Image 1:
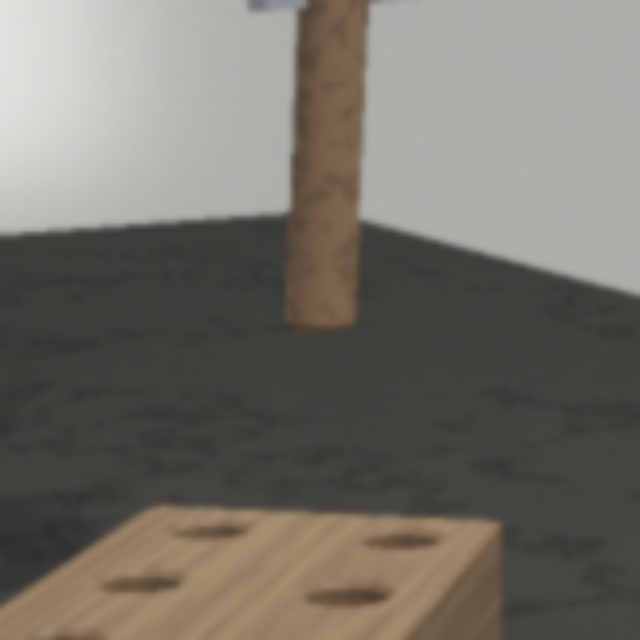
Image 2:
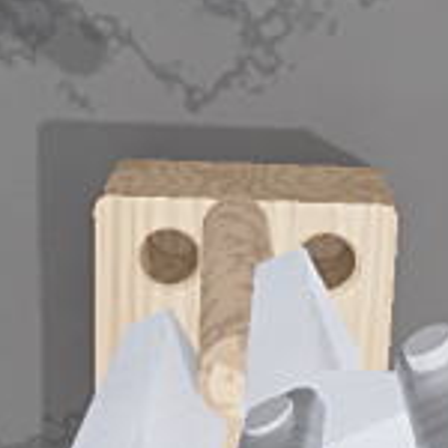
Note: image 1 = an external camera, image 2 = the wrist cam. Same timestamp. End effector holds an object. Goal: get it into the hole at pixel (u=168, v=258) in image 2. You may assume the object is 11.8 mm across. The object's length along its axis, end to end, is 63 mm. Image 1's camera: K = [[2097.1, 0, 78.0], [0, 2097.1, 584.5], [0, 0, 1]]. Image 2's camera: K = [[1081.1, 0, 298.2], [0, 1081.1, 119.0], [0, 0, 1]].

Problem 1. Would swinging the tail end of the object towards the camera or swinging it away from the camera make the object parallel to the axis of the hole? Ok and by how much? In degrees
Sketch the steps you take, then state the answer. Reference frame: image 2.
Tip at (235, 225)
50 mm back along its center line: (243, 339)
If it were straight, that would be at (221, 350)
The difference has a component of 14.1 px towards the camera
At about 6.99 px/mm, that's 14.1 / 6.99 = 2.0 mm
Its tail end leans asin(2.0 / 50) = 2° that way, so its tip points away from the camera
=> 2° away
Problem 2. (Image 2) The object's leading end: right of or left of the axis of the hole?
Right
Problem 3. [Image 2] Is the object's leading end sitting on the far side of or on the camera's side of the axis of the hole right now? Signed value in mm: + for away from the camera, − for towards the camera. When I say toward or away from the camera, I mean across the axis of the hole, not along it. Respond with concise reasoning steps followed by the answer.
Image 2: tip at (235, 225), hole at (168, 258)
Image 1: tip at (319, 328), hole at (209, 528)
Let g be the gap along the axis, d the offset away from image 2's camera, and s the offset to the right in image 2
s ≈ 11.4 mm
In image 2 it looks -8.6 mm out along the axis: 0.37 g + 0.93 d - 0.06 s = -8.6
In image 1 it looks 33.4 mm out along the axis: 0.97 g - 0.21 d - 0.12 s = 33.4
Solving: g = 31.3 mm, d = -21.0 mm
=> -21.0
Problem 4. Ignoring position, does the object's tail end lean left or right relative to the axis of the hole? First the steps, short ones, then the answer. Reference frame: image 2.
Tip at (235, 225)
50 mm back along its center line: (243, 339)
If it were straight, that would be at (221, 350)
The difference has a component of 18.8 px right
At about 7.55 px/mm, that's 18.8 / 7.55 = 2.5 mm
Its tail end leans asin(2.5 / 50) = 3° that way, so its tip points left
=> Right
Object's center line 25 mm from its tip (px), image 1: (325, 180)
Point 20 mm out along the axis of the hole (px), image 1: (204, 412)
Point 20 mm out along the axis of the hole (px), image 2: (158, 296)
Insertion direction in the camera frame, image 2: [-0.02, -0.24, 0.97]
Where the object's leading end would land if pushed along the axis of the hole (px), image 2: (241, 174)
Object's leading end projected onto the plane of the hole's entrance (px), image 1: (323, 506)
